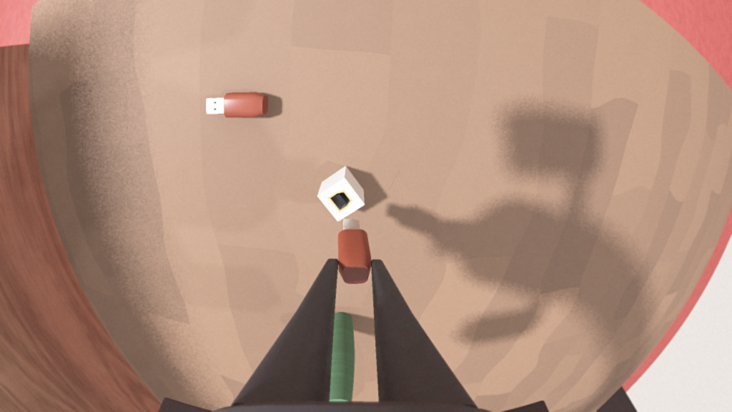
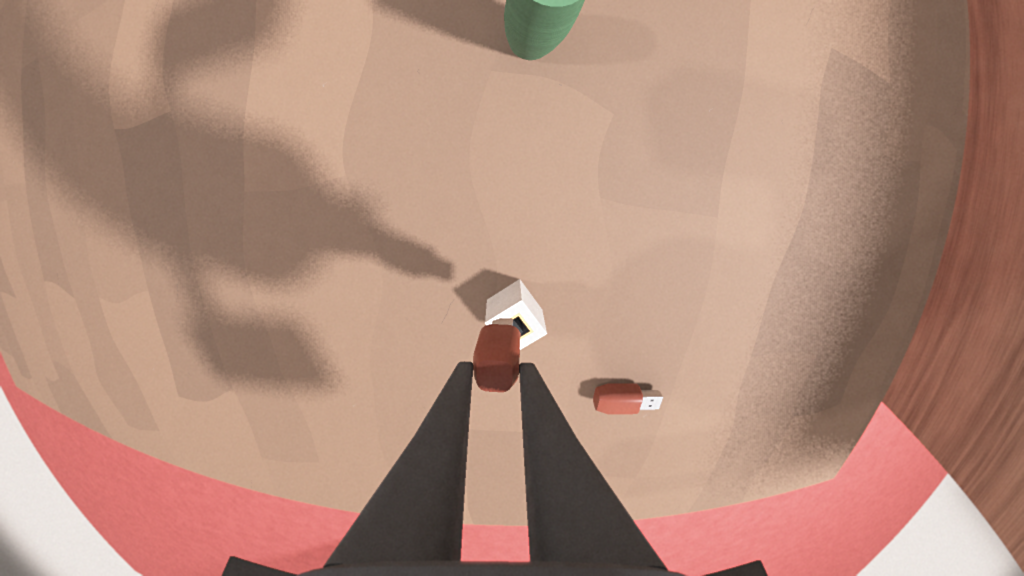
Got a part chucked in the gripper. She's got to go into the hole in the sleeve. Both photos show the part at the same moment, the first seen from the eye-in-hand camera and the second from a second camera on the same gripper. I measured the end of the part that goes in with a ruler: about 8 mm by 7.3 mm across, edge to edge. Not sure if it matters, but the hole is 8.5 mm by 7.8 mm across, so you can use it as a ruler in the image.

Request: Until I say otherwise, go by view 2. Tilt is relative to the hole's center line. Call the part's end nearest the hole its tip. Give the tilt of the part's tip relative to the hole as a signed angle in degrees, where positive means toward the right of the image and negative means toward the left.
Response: +3.5°
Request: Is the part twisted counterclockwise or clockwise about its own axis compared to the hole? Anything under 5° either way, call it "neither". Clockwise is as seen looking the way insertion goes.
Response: clockwise
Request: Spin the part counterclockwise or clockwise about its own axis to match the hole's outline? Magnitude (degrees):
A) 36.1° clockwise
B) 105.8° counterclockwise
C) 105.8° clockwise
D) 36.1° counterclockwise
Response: D
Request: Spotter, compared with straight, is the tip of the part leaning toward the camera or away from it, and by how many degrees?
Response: Away from the camera, 6.6°
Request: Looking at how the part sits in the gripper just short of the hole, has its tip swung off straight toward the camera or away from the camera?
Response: Its tip has swung 6.6° away from the camera.
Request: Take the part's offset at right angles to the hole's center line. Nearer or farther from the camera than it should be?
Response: nearer
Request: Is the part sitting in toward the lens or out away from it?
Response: in
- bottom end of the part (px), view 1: (351, 225)
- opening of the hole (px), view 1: (340, 200)
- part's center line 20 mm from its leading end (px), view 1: (353, 252)
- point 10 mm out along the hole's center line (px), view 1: (339, 208)
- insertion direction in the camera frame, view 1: [-0.04, -0.40, 0.91]
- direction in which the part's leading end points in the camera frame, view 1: [-0.11, -0.50, 0.86]
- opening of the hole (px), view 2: (516, 328)
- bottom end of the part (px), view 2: (502, 328)
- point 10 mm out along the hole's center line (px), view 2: (517, 342)
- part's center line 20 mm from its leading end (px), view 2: (498, 353)
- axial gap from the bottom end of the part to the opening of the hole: 13 mm
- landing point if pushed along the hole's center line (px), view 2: (502, 311)
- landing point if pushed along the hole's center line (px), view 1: (351, 213)
